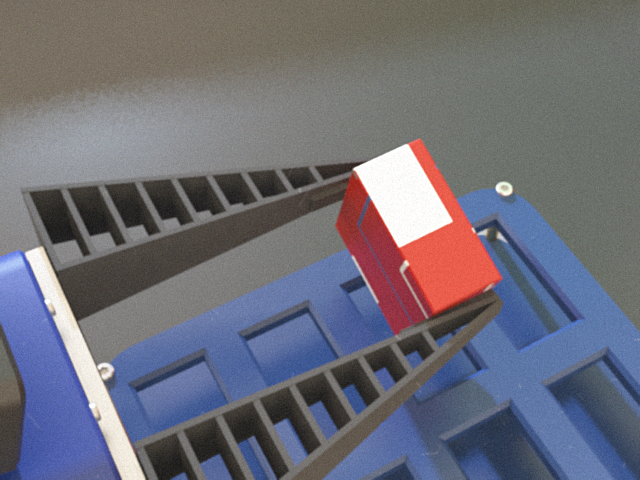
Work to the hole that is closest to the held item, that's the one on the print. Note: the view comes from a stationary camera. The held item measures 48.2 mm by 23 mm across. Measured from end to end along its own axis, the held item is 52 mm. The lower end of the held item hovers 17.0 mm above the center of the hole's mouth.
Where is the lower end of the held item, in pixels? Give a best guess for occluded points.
(396, 272)
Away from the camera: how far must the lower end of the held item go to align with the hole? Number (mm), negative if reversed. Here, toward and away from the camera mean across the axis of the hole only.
-10.2
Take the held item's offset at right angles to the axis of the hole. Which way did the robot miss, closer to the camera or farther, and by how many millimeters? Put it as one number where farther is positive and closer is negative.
+10.2 mm
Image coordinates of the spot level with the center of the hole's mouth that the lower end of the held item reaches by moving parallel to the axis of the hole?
(393, 297)
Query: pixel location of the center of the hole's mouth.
(412, 325)
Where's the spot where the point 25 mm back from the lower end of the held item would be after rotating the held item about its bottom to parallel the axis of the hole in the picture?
(402, 229)
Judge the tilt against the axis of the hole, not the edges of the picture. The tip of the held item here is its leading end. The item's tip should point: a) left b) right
b
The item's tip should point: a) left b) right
b
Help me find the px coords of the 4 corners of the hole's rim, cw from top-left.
(345, 286), (405, 258), (483, 367), (419, 400)
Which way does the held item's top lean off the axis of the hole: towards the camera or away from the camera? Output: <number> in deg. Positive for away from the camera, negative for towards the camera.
-16
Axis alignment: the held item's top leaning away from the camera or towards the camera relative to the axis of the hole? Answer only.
Towards
